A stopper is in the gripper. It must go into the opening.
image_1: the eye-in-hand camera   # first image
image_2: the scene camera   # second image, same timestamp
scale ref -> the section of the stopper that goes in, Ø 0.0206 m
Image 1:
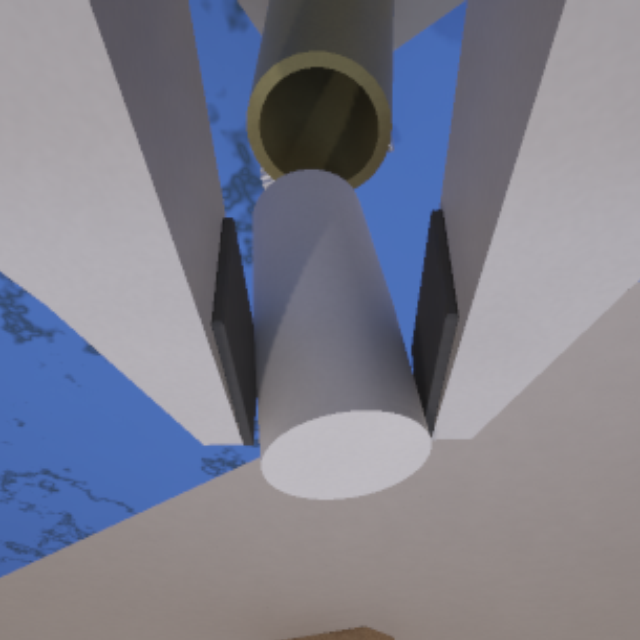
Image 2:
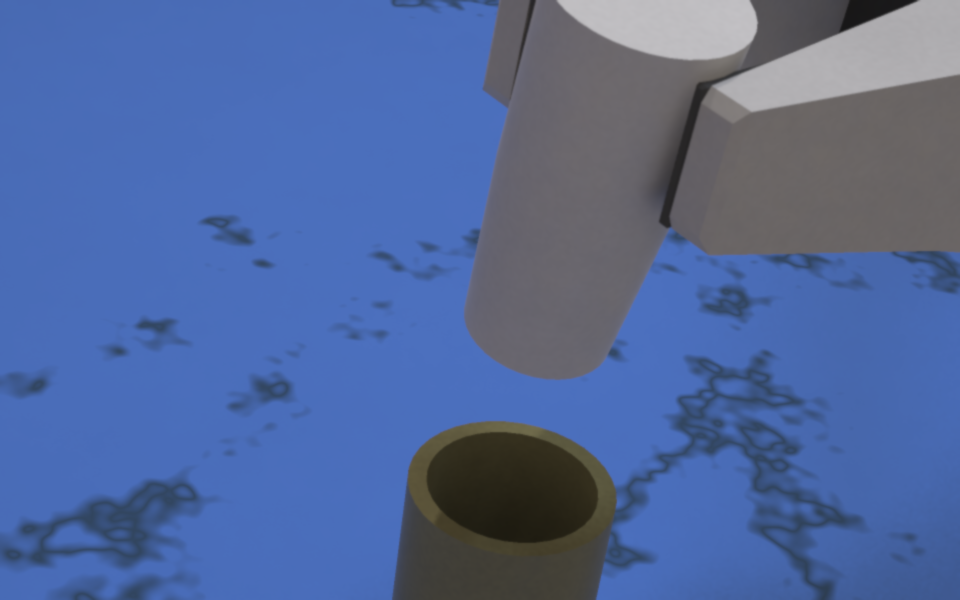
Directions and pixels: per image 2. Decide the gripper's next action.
Tilt the stopper's tail end 7° left and 8° to the far side, pivoting on its tip. Then push it straight in.
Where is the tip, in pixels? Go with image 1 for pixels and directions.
x=306, y=220
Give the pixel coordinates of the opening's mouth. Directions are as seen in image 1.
x=318, y=132
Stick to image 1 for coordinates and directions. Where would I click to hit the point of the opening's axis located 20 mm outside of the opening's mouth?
x=310, y=206
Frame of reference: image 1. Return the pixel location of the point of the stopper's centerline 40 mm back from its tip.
x=340, y=426
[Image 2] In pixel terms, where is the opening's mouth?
x=512, y=485
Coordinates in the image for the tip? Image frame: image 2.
x=537, y=325
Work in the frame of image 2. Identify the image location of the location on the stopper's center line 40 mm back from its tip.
x=636, y=39
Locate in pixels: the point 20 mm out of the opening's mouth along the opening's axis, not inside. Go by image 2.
x=535, y=352
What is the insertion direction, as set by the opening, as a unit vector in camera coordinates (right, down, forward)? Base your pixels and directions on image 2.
[-0.12, 0.84, 0.54]
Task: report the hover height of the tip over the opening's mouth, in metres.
0.0236 m
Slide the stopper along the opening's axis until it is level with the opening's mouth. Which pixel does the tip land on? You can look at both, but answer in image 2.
x=510, y=483
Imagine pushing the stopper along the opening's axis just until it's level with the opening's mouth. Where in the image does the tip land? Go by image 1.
x=316, y=131
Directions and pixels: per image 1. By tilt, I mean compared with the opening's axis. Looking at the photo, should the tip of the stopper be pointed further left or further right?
It should be pointed further right.
